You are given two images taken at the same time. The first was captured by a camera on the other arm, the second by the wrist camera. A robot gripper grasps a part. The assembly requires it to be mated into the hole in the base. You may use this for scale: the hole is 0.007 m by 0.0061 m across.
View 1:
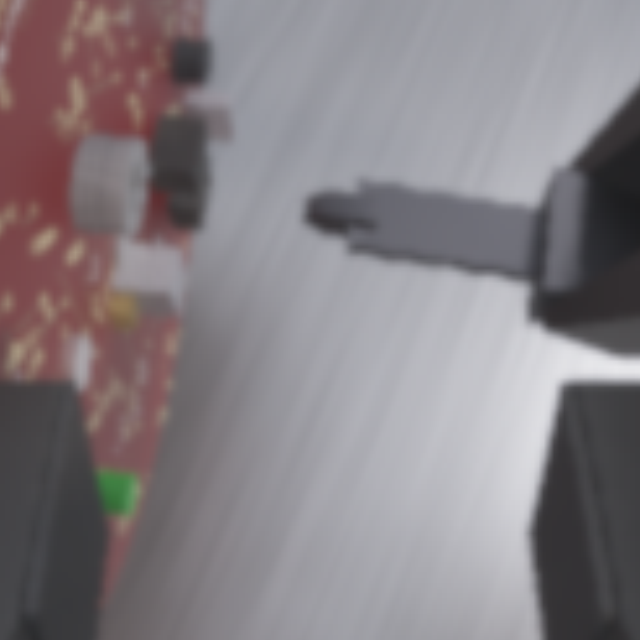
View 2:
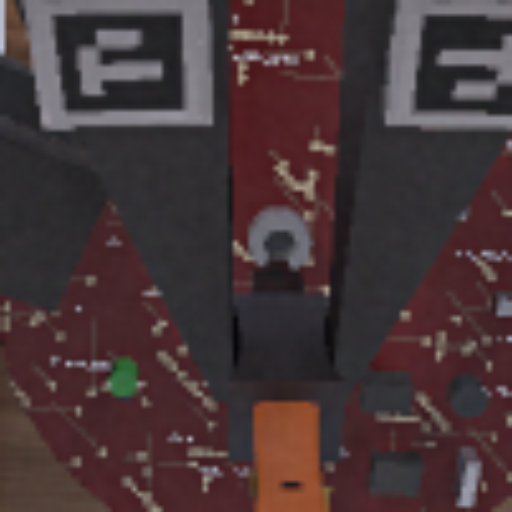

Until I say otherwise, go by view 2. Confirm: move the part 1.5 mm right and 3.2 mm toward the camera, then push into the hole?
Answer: Not yet. That move goes the wrong way. Tilt the part's back end 3° right, pivoting on its tip. Twist it 5° clockwise, as seen from its back end. Shift the part 1.5 mm right and 3.2 mm away from the camera. Then slide it straight in.
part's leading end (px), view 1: (304, 208)
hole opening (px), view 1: (136, 187)
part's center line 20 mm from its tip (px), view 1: (475, 235)
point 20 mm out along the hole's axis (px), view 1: (300, 202)
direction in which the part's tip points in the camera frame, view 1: [-0.99, -0.16, 0.03]
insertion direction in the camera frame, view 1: [-0.99, -0.11, 0.05]
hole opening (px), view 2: (280, 245)
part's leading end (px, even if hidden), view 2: (276, 266)
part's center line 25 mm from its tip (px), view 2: (279, 322)
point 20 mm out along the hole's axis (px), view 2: (287, 279)
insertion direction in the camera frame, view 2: [-0.04, -0.44, 0.90]
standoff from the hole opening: 20.8 mm
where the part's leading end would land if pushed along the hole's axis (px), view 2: (269, 231)
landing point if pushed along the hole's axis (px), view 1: (129, 192)

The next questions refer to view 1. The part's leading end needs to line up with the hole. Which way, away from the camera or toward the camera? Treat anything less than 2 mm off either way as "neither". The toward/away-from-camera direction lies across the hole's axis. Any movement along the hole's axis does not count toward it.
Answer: away

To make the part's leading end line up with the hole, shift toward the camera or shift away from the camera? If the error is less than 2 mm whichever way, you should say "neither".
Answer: away
